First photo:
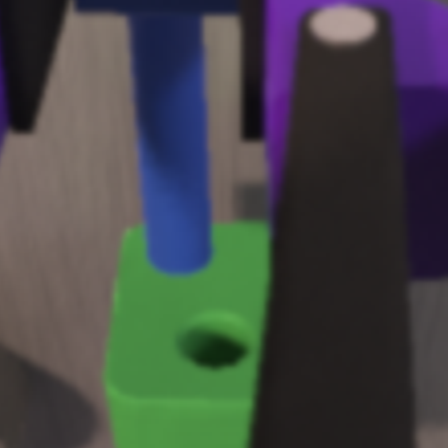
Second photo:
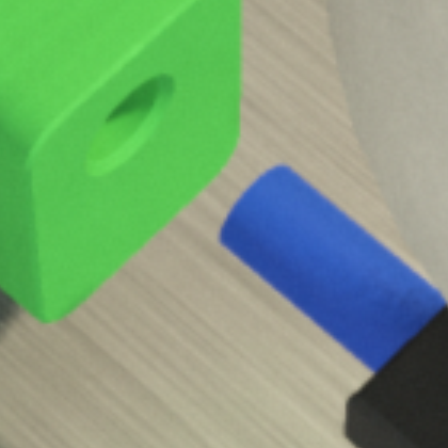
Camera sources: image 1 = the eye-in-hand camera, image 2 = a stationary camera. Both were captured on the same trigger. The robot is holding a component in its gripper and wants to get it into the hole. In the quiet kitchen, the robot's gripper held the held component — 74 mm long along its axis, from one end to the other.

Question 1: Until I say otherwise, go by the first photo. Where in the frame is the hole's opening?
[215, 339]
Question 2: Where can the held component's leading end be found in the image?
[180, 252]
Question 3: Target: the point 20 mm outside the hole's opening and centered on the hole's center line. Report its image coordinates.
[211, 252]
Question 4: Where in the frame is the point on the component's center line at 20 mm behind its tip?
[173, 155]
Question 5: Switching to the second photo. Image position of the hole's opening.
[130, 125]
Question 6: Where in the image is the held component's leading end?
[254, 204]
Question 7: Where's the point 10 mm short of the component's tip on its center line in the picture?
[332, 269]
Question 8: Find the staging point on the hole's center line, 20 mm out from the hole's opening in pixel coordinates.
[287, 257]
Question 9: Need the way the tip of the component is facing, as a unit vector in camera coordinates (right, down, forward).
[-0.73, -0.58, 0.36]
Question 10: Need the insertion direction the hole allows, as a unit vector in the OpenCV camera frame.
[-0.73, -0.58, 0.36]
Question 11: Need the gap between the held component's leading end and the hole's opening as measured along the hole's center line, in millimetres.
11.3
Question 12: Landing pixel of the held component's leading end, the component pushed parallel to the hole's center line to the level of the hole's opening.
[168, 133]
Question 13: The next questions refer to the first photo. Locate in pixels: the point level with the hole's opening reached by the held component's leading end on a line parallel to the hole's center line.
[183, 300]
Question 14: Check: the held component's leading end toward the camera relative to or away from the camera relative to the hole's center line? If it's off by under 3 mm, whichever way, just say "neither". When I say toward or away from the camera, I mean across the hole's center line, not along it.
Away
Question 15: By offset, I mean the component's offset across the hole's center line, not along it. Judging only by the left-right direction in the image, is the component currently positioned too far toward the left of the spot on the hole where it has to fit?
Yes
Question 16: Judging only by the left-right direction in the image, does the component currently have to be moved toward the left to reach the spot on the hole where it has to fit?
No
